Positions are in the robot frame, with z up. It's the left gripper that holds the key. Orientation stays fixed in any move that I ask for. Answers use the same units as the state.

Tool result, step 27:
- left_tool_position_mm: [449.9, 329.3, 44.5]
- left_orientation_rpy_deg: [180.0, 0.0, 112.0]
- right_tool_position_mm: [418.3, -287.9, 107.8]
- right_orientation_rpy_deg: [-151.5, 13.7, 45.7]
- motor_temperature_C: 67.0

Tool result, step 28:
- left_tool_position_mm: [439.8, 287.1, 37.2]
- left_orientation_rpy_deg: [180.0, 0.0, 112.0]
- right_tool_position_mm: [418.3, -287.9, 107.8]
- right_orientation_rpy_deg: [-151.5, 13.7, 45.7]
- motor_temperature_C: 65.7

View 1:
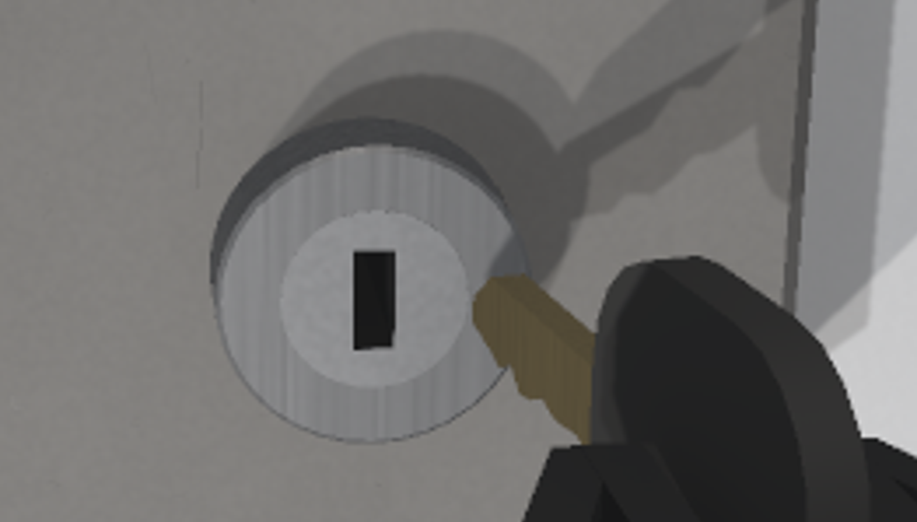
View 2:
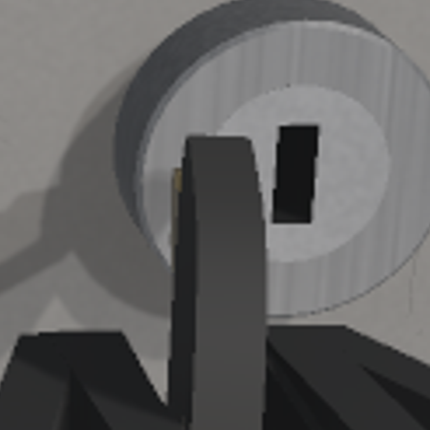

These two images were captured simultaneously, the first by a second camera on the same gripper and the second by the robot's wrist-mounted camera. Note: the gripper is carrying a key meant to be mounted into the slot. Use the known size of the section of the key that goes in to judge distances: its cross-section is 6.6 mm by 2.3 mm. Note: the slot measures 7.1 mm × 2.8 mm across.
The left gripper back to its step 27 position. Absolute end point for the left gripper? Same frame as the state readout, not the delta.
[449.9, 329.3, 44.5]
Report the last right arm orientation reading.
[-151.5, 13.7, 45.7]
